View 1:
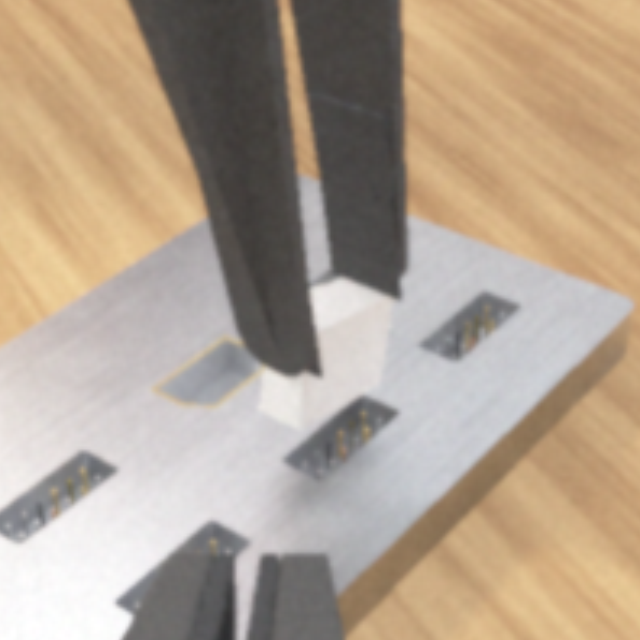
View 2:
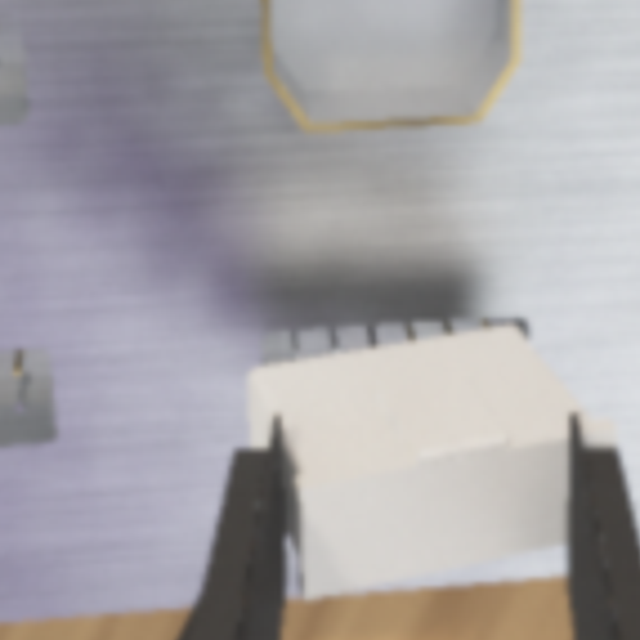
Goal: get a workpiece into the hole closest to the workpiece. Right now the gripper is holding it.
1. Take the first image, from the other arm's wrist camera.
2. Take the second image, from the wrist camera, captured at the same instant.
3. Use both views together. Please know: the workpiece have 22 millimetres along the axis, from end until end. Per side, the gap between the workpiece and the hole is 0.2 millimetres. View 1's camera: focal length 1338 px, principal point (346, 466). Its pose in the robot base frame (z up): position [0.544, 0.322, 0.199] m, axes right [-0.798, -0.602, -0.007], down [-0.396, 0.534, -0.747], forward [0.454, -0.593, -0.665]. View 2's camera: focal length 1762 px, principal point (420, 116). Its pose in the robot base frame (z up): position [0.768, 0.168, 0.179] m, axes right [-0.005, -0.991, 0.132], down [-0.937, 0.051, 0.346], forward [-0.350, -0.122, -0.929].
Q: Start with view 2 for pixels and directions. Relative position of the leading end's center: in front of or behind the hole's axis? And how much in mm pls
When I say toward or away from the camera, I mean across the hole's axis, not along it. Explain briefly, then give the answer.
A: View 2: leading end at (386, 392), hole at (396, 371)
View 1: leading end at (321, 397), hole at (342, 435)
Let g be the gap along the axis, d the offset away from view 2's camera, and s the offset to the right in view 2
s ≈ -1.6 mm
In view 2 it looks 1.7 mm out along the axis: 0.49 g + 0.87 d + 0.01 s = 1.7
In view 1 it looks 8.2 mm out along the axis: 0.76 g - 0.29 d + 0.58 s = 8.2
Solving: g = 10.5 mm, d = -3.9 mm
So: in front, 3.9 mm
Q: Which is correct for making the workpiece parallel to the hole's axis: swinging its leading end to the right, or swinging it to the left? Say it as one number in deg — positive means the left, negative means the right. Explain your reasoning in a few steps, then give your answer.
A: Leading end at (386, 392)
20 mm back along its center line: (454, 499)
If it were straight, that would be at (411, 502)
The difference has a component of 43.1 px to the right
At about 11.14 px/mm, that's 43.1 / 11.14 = 3.9 mm
Its rear end leans asin(3.9 / 20) = 11° that way, so its leading end points to the left
So: -11
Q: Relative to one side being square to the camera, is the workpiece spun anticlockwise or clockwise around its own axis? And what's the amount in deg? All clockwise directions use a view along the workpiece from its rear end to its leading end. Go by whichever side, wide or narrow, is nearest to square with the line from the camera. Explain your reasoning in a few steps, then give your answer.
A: Across its leading end, its midline runs from (248, 417) to (516, 369)
Square to the camera, that would run from (267, 471) to (503, 315)
So it's rolled about 28° clockwise
So: clockwise, 28°
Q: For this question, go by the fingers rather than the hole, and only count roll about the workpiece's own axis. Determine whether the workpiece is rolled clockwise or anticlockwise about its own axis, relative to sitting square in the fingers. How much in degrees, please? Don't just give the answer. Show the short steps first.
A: Across its leading end, its midline runs from (248, 417) to (516, 369)
Square in the fingers, that would run from (248, 417) to (516, 369)
So it's rolled about 0°
So: 0°
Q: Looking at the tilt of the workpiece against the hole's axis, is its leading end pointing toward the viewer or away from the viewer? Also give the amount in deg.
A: toward, 3°
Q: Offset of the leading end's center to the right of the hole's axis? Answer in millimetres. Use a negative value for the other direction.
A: -1.6
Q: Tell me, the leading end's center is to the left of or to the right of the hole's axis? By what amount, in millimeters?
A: left, 1.6 mm
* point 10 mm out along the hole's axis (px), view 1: (341, 399)
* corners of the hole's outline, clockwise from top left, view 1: (279, 460), (360, 392), (402, 411), (322, 482)
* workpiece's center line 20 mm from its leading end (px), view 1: (333, 311)
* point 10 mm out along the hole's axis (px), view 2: (408, 419)
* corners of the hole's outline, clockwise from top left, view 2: (260, 333), (529, 315), (527, 408), (264, 428)
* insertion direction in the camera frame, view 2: [-0.13, -0.35, 0.93]
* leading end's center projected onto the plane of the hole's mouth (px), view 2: (374, 344)
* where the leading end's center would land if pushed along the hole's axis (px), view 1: (322, 435)
